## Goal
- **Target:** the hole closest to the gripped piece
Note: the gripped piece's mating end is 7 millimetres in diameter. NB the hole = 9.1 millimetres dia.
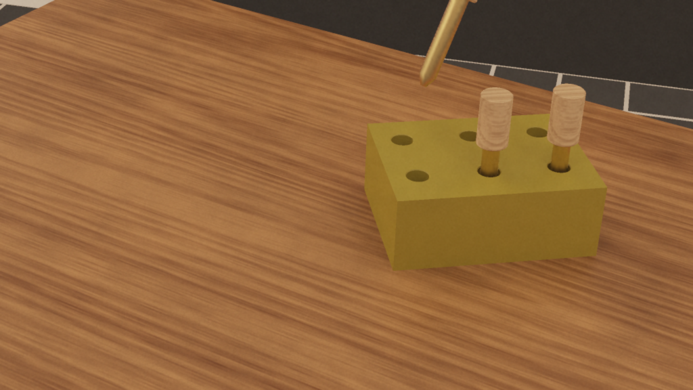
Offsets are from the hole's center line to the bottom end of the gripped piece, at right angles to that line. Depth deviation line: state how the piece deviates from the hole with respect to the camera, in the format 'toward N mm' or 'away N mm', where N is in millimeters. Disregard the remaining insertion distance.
away 9 mm
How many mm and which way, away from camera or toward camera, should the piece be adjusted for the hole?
9 mm toward the camera.
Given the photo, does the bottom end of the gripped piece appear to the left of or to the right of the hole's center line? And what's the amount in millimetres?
0 mm
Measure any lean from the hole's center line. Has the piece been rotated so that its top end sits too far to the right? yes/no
yes
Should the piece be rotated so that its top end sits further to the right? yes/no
no
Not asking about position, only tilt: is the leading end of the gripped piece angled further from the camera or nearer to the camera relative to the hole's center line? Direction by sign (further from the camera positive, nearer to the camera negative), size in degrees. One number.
-25
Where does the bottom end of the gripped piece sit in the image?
(423, 86)
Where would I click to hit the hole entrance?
(417, 175)
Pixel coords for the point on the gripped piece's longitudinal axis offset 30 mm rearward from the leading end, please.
(453, 13)
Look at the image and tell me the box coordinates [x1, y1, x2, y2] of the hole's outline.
[406, 169, 429, 181]
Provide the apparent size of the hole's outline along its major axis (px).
23 px
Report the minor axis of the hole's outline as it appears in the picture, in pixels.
12 px
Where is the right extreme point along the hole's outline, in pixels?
(429, 176)
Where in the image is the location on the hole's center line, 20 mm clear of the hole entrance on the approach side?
(420, 130)
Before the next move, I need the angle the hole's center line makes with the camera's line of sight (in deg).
59°
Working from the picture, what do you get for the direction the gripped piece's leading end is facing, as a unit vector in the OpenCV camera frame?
[-0.38, 0.91, 0.13]
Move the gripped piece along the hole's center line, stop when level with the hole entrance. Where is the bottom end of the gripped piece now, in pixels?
(417, 163)
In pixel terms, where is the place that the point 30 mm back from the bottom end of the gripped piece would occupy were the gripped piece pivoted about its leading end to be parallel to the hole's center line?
(428, 13)
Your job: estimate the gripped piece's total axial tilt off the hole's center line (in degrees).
31°
